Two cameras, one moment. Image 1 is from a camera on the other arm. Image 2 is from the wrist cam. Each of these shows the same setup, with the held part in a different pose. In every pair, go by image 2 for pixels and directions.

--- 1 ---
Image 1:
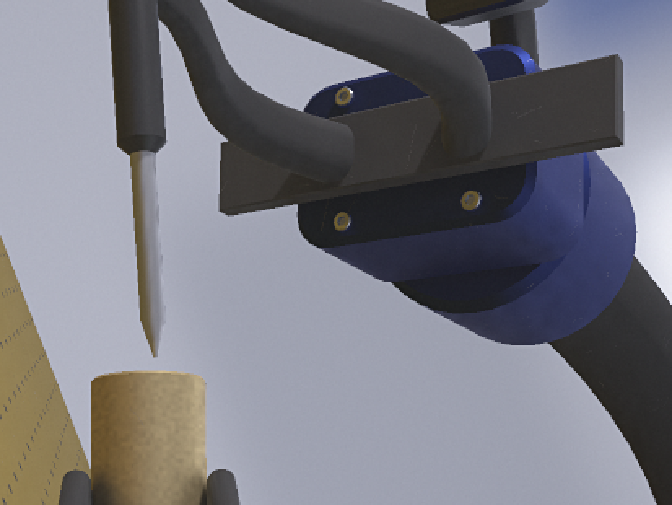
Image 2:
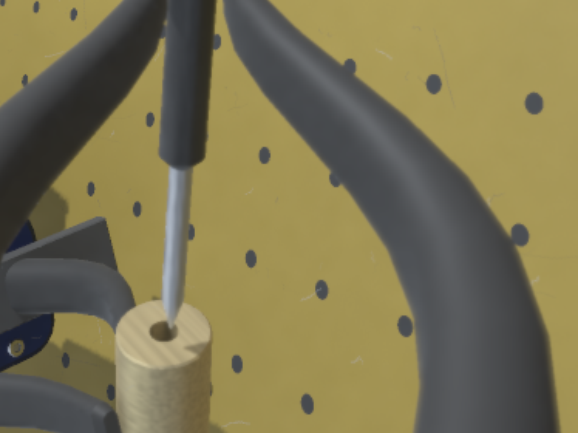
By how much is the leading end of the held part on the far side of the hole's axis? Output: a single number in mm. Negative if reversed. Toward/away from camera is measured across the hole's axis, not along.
-3.7

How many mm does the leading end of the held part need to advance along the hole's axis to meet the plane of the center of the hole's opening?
4.2 mm

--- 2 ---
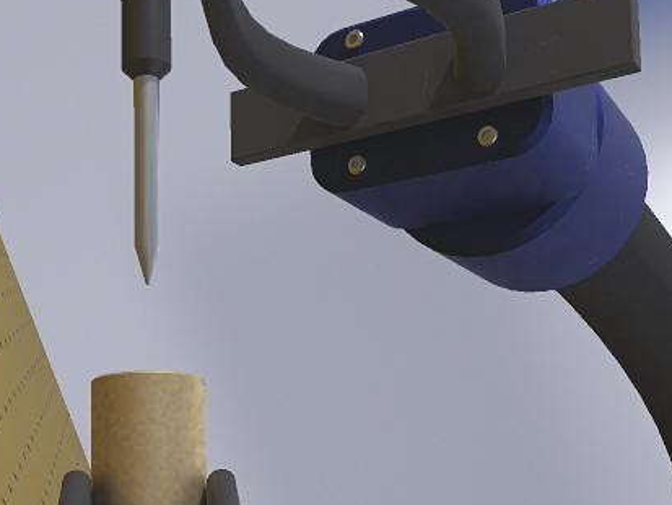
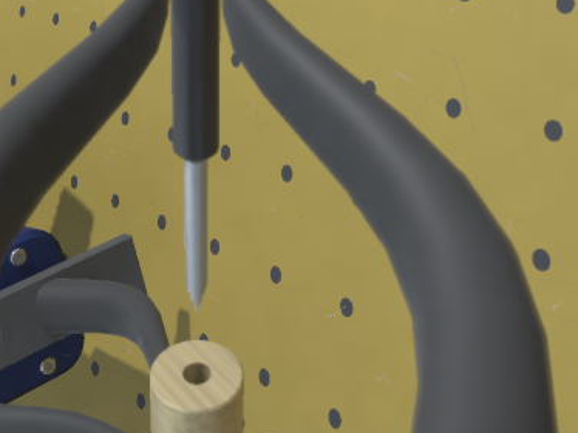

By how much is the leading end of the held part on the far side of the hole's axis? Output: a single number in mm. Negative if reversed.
0.0

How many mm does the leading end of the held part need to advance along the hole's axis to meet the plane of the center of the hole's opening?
15.2 mm
